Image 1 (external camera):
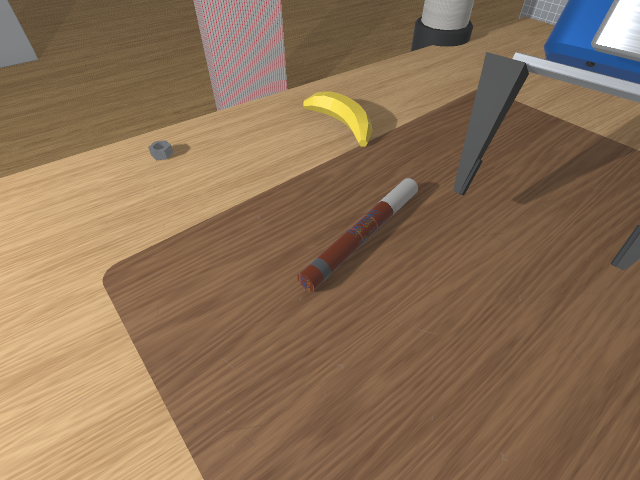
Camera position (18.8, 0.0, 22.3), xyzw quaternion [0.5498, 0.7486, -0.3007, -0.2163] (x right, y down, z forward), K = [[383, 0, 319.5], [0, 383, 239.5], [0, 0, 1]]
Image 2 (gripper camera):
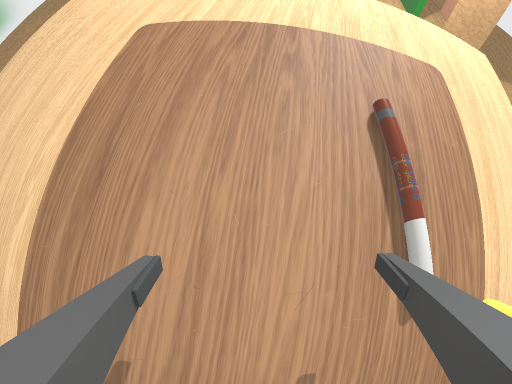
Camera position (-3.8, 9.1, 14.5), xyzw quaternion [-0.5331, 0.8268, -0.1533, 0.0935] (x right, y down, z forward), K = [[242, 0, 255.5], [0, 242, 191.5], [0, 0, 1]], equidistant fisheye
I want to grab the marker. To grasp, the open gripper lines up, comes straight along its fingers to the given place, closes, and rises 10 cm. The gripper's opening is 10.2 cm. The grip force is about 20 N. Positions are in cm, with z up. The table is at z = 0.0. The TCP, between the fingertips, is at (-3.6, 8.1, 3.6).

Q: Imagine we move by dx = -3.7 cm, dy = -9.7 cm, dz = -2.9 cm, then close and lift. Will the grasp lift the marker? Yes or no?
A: Yes

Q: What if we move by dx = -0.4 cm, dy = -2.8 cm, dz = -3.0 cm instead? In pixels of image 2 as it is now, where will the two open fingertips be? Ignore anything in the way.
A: (226, 255) and (389, 249)

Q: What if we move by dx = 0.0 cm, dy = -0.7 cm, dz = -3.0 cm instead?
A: (190, 262) and (361, 259)

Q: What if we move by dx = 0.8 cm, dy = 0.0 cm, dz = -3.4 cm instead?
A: (177, 254) and (344, 254)
